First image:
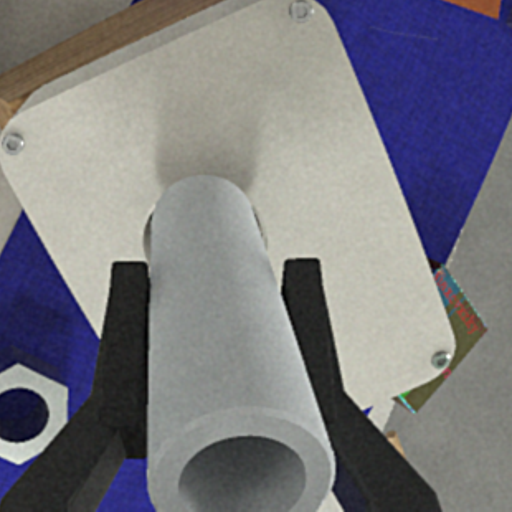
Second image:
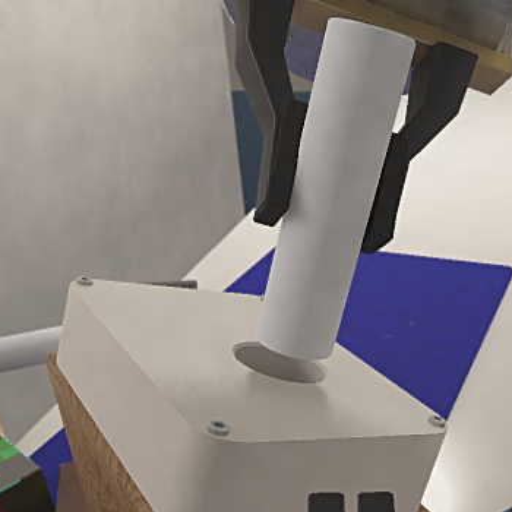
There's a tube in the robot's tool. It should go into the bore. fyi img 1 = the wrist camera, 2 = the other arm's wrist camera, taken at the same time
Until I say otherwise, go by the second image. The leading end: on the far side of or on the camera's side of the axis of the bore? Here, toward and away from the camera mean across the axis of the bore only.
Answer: Camera's side
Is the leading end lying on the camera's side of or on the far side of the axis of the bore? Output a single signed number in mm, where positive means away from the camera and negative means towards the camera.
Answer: -8.8
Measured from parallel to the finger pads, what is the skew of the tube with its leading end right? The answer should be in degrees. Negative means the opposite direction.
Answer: 4
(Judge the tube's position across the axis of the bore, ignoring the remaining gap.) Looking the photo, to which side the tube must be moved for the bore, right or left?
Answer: Left
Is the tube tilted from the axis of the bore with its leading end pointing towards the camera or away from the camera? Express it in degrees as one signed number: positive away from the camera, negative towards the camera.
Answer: 2
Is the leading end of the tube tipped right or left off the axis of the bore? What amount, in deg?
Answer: Right, 2°
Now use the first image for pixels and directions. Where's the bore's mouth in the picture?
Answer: (203, 244)
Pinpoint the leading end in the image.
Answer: (202, 223)
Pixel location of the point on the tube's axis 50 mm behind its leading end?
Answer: (221, 343)
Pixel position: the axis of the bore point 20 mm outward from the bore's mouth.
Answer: (205, 284)
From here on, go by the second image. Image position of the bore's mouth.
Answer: (281, 361)
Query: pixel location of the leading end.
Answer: (293, 343)
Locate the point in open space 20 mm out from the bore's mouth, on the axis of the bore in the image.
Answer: (299, 297)
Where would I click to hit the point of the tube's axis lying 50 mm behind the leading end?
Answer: (338, 164)
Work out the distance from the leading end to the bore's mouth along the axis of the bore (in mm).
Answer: 9.1 mm
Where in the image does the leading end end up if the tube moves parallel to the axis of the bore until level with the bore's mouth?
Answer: (285, 373)
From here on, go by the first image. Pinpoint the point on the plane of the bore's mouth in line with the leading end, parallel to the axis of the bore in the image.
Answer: (202, 207)
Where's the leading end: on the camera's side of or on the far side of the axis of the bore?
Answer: Camera's side
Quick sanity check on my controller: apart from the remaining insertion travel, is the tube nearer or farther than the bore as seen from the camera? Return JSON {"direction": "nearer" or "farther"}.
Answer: {"direction": "nearer"}
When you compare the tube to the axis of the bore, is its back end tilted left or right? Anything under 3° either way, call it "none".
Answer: none
